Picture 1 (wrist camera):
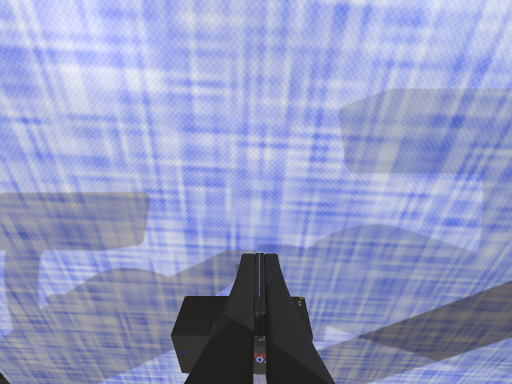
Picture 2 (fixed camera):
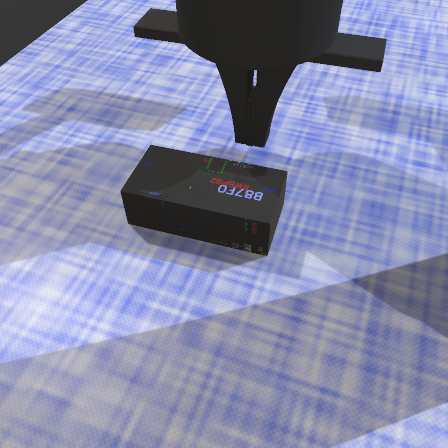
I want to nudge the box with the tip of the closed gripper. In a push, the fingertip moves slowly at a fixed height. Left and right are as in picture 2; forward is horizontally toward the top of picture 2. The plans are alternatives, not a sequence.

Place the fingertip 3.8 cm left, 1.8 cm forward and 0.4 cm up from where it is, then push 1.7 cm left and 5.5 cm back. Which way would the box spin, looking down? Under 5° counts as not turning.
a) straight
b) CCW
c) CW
b

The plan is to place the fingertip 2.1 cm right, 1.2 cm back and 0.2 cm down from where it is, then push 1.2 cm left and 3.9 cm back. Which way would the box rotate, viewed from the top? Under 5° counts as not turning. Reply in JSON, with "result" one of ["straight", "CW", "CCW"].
{"result": "CW"}

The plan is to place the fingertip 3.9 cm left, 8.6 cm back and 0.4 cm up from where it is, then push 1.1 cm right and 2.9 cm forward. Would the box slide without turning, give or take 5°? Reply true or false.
true

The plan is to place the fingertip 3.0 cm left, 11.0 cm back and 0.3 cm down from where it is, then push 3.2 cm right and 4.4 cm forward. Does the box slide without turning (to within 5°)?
No

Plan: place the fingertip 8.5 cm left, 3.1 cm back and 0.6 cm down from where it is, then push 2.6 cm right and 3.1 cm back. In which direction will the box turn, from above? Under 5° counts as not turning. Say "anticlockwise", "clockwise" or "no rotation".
anticlockwise

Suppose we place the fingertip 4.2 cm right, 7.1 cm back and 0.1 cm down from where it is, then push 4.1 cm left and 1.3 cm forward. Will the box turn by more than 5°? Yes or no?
No

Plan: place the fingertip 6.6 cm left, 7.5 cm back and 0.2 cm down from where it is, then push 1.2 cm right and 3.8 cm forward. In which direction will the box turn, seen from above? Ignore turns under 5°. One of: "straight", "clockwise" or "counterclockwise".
clockwise

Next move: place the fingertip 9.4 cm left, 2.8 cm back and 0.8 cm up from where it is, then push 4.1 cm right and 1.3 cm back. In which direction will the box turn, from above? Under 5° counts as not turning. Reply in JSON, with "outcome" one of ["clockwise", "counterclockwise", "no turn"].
{"outcome": "no turn"}

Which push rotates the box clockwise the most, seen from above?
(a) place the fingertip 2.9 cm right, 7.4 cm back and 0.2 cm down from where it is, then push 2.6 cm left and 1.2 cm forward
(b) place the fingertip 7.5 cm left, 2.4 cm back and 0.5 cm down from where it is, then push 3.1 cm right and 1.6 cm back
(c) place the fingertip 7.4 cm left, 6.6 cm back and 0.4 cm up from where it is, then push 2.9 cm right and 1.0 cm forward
(c)

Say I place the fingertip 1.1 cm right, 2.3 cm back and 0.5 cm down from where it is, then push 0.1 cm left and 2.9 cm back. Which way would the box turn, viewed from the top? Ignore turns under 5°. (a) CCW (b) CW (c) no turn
b
